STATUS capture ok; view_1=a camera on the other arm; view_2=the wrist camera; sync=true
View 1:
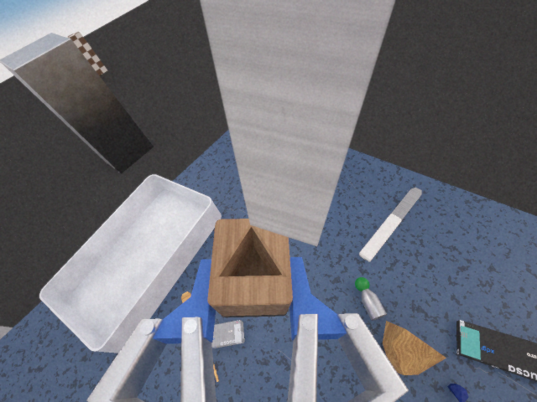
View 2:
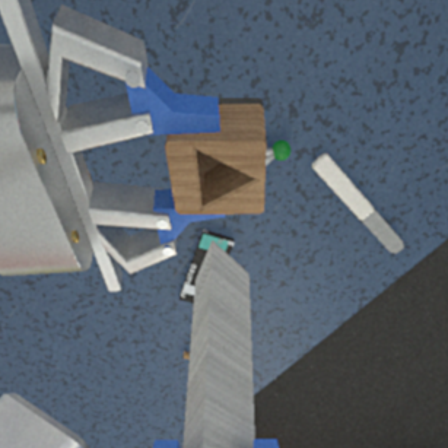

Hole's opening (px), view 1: (250, 257)
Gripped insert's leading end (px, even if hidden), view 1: (288, 219)
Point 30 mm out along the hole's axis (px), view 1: (244, 222)
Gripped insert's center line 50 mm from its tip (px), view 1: (299, 35)
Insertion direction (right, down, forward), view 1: [0.00, 0.53, 0.85]
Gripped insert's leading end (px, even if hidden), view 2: (219, 263)
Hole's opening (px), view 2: (217, 181)
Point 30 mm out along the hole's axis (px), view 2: (215, 234)
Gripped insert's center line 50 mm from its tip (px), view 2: (215, 382)
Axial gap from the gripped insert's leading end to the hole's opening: 30.4 mm
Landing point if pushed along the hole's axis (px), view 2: (221, 209)
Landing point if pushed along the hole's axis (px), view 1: (283, 255)

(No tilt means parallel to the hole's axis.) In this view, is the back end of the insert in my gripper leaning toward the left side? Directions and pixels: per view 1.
Yes

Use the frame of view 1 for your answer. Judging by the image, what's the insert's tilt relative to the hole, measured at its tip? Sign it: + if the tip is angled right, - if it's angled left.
2°

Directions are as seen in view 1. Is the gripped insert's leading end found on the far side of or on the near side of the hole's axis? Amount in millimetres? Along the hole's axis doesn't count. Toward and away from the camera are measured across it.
Far side, 0.7 mm

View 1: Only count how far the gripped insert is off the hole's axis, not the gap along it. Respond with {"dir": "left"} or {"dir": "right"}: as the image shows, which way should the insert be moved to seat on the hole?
{"dir": "left"}

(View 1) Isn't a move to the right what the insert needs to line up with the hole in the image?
No

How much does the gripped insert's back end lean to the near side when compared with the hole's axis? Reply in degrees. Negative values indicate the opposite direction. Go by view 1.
-1

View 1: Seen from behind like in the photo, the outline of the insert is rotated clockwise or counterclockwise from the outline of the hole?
clockwise

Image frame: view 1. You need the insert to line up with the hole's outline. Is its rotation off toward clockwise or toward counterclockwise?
It's off toward clockwise.

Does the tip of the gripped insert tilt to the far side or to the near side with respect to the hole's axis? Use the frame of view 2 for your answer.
Far side
